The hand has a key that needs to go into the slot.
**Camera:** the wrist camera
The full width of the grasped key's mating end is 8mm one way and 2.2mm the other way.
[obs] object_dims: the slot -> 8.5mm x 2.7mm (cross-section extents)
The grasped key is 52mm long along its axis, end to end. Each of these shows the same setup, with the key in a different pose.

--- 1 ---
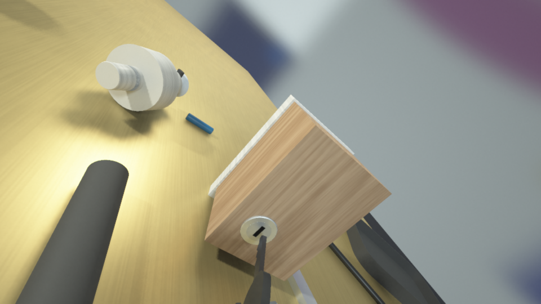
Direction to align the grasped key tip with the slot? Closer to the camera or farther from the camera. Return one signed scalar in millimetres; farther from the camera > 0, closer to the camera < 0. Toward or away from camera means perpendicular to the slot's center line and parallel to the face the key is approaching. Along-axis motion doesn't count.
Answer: -1.5

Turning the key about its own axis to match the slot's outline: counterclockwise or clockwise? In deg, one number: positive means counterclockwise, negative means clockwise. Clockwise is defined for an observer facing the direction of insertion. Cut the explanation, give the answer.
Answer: -16

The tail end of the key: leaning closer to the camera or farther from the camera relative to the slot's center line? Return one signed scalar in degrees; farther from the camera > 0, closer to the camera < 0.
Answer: -8

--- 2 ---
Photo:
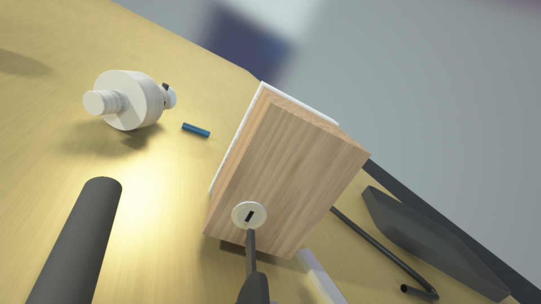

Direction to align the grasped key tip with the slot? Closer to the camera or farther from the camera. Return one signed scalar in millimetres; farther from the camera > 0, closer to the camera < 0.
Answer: 0.0

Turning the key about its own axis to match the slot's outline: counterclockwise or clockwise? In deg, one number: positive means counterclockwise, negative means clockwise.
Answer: 0

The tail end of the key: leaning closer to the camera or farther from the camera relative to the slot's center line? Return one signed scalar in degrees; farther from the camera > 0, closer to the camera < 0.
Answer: 0
